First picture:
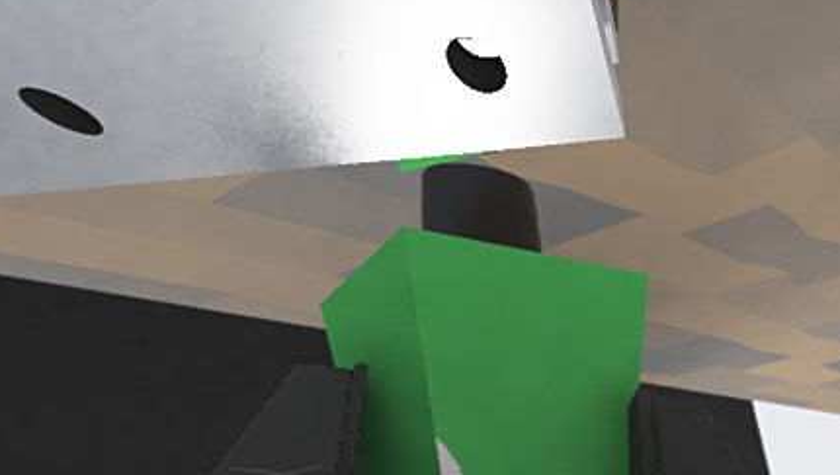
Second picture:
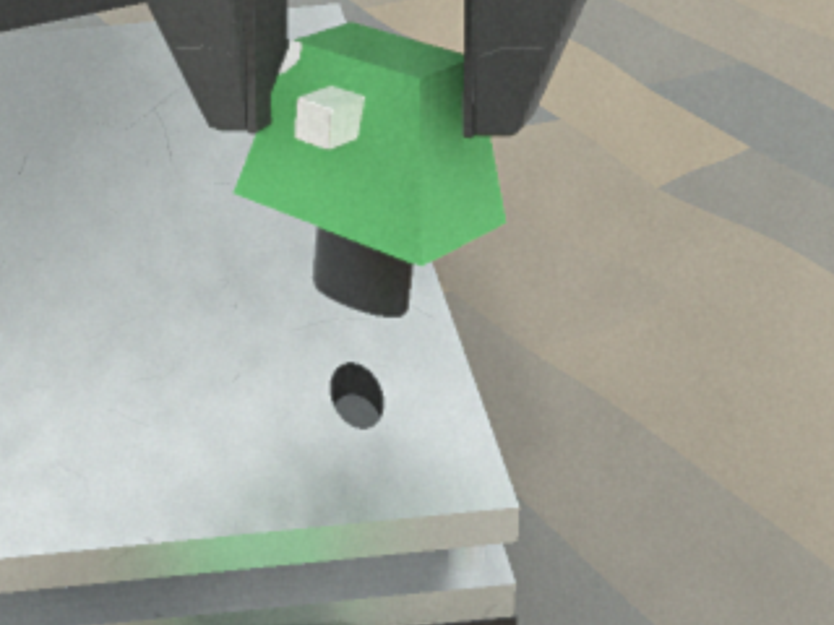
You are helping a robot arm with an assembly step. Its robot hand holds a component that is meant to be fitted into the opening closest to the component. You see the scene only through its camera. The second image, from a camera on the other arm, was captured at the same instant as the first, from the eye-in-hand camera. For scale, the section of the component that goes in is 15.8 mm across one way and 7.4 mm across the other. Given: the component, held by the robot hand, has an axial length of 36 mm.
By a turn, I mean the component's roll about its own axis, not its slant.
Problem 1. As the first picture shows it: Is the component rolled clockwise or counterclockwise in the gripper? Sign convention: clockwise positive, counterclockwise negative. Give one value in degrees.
+24
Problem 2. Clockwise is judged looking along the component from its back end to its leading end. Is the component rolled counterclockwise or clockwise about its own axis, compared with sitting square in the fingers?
Clockwise
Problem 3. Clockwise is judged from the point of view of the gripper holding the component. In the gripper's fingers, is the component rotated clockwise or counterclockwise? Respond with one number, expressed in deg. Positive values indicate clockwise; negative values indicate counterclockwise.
+24
